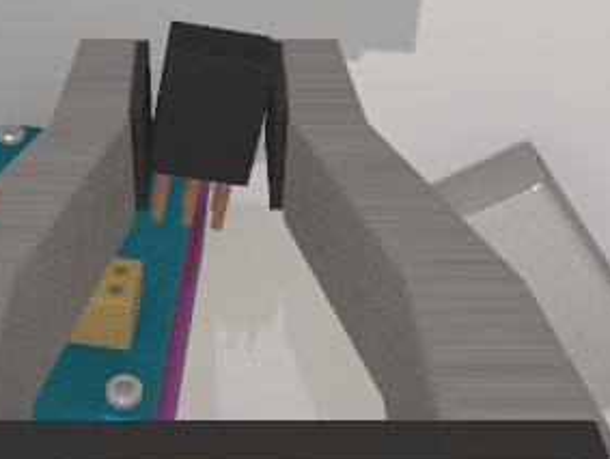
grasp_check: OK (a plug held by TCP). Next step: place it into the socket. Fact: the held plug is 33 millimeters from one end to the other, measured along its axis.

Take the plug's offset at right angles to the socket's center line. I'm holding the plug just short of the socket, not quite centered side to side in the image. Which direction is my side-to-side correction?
Leftward.

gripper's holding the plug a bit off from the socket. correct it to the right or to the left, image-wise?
to the left

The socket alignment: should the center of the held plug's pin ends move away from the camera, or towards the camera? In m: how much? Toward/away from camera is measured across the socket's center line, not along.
away, 0.0021 m

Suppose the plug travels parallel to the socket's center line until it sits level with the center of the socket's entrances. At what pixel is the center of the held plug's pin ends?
(180,286)

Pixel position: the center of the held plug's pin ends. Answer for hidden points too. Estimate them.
(186,213)

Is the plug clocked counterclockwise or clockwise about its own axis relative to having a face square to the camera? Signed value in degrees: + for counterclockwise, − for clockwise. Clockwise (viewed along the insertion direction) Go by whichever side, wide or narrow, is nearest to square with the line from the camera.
6.4

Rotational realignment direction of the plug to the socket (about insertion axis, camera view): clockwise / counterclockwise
clockwise

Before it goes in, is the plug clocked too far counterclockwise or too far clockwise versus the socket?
counterclockwise

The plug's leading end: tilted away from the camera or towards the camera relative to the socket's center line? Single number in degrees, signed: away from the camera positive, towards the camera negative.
-4.0

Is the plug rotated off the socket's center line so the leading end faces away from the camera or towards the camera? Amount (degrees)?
towards, 4.0°

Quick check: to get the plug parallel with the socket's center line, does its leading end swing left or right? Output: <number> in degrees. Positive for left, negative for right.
-6.0

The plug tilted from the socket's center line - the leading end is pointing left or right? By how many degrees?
left, 6.0°

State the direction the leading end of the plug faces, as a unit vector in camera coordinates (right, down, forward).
[-0.18, 0.85, 0.49]

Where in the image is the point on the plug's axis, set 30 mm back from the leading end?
(219,57)

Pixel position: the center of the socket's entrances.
(90,275)
